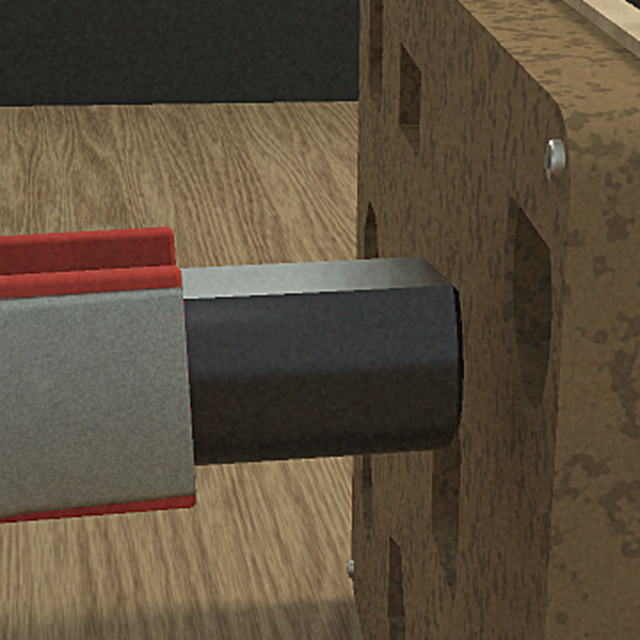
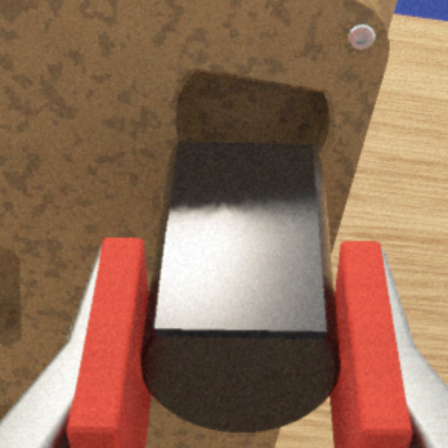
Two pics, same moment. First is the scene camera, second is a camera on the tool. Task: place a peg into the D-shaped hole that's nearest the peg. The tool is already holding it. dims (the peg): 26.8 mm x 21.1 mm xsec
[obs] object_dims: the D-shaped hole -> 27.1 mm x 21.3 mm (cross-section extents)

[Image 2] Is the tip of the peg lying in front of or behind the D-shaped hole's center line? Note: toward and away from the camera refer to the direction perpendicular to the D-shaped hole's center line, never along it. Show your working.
Image 2: leading end at (245, 178), D-shaped hole at (252, 125)
Image 1: leading end at (444, 334), D-shaped hole at (526, 293)
Let g be the gap along the axis, d the offset away from image 2's camera, and s the offset to the right in image 2
s ≈ -0.8 mm
In image 2 it looks 8.9 mm out along the axis: 0.5 g + 0.87 d = 8.9
In image 1 it looks 9.5 mm out along the axis: 0.98 g + 0.04 d - 0.19 s = 9.5
Solving: g = 9.3 mm, d = 4.9 mm
Answer: Behind
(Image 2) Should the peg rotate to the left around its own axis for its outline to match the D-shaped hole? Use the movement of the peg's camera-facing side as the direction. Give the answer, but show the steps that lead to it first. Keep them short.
Across its leading end, its midline runs from (171, 177) to (318, 180)
Matched to the D-shaped hole, that would run from (171, 168) to (317, 189)
So it's rolled about 9° to the left
Answer: No
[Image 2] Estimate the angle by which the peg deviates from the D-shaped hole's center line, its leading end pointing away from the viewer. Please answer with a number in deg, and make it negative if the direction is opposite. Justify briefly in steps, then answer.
Leading end at (245, 178)
30 mm back along its center line: (242, 299)
If it were straight, that would be at (238, 293)
The difference has a component of 5.5 px away from the viewer
At about 5.21 px/mm, that's 5.5 / 5.21 = 1.1 mm
Its rear end leans asin(1.1 / 30) = 2° that way, so its leading end points toward the viewer
Answer: -2
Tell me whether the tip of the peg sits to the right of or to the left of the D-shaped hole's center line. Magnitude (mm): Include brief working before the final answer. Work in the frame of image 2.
Leading end at (245, 178), D-shaped hole at (252, 125)
Gap along the axis ≈ 9.4 mm
Pushed straight in, it lands at (246, 149)
Its miss has a component of 4.3 px to the left
Scale that way ≈ 5.67 px/mm
Offset = 4.3 / 5.67 = 0.8 mm
Answer: Left, 0.8 mm
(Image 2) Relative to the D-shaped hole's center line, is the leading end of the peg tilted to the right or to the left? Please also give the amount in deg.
Left, 1°
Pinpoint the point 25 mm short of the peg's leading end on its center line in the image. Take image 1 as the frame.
(229, 346)
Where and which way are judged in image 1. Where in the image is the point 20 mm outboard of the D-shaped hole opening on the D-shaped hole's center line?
(354, 295)
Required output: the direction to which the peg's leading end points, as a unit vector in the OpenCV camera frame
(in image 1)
[0.99, -0.06, 0.15]
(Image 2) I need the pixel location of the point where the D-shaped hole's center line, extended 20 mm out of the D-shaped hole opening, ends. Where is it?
(249, 189)
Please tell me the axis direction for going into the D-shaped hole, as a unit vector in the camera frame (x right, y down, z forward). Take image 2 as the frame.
[0.02, -0.68, 0.74]
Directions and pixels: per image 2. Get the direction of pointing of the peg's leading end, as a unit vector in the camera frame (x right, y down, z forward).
[0.00, -0.70, 0.71]
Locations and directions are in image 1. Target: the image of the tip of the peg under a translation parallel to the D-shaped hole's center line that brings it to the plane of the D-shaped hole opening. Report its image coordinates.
(523, 333)
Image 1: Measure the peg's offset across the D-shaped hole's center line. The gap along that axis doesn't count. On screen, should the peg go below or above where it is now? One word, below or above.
above
